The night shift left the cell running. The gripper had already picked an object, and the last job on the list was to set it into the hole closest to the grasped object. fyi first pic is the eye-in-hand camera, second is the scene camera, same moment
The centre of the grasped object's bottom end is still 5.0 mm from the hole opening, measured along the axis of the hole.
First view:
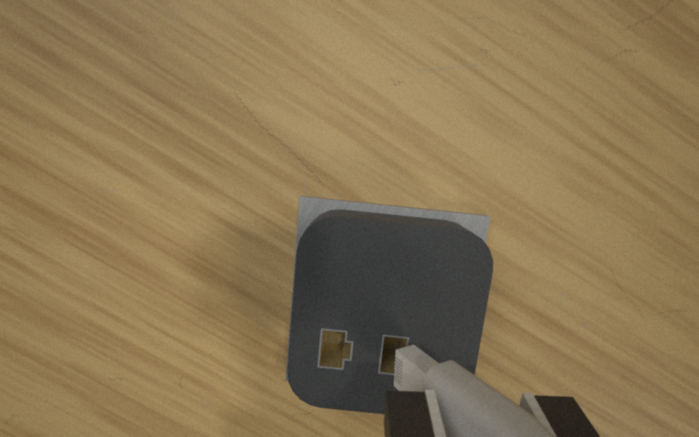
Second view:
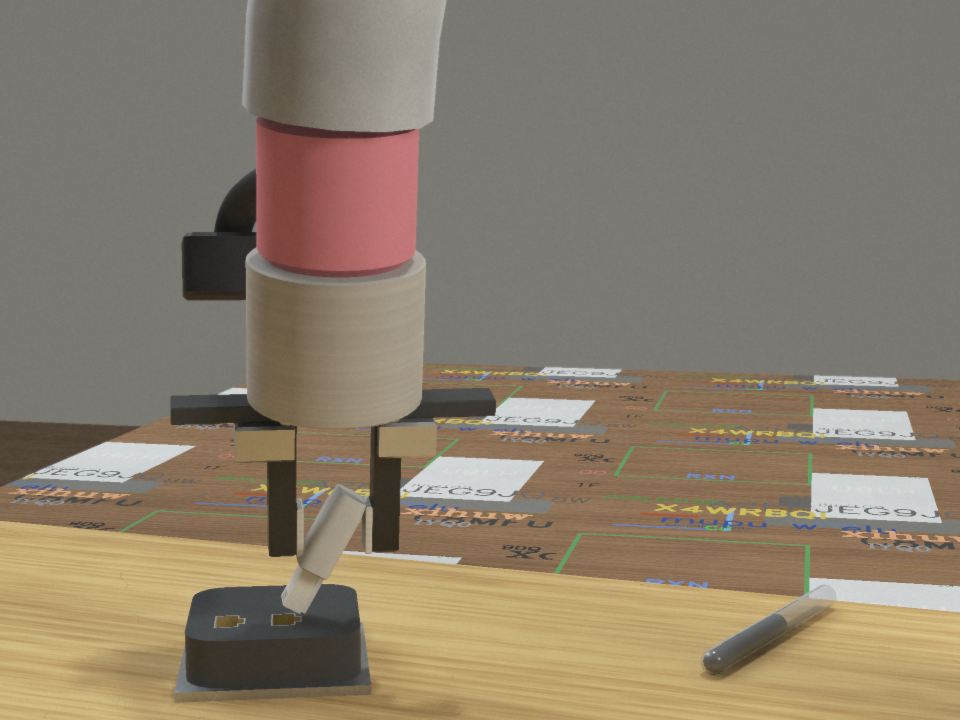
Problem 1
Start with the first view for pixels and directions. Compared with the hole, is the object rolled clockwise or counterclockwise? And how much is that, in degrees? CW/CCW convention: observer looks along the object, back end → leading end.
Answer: Counterclockwise, 4°

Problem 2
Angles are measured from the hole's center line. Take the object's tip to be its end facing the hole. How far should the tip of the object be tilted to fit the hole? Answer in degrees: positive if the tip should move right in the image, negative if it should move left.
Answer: +29°

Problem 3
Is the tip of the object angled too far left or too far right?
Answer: Too far left

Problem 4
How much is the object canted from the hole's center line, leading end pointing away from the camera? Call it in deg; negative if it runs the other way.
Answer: -8

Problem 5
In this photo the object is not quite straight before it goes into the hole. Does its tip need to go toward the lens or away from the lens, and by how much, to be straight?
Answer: Away from the lens, 8°

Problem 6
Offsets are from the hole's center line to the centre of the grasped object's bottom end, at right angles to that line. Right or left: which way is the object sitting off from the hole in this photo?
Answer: right

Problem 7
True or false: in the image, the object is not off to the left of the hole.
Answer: True
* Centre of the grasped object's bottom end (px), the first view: (403, 364)
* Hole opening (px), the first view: (393, 355)
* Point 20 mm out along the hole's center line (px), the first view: (401, 397)
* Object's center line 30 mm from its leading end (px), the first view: (483, 432)
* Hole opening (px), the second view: (283, 619)
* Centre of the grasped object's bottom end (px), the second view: (290, 605)
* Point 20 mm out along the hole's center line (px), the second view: (282, 563)
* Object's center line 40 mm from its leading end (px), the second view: (346, 504)
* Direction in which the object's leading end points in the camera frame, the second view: [-0.49, 0.87, 0.04]
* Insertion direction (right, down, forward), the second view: [0.00, 0.99, 0.14]
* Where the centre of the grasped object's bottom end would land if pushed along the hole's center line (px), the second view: (290, 619)
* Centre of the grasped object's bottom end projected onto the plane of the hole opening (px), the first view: (401, 355)

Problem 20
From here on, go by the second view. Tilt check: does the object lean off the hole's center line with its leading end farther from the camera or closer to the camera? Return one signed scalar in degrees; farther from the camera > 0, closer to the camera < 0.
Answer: -1

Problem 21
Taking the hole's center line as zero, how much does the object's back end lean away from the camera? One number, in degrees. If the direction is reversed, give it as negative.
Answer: 1
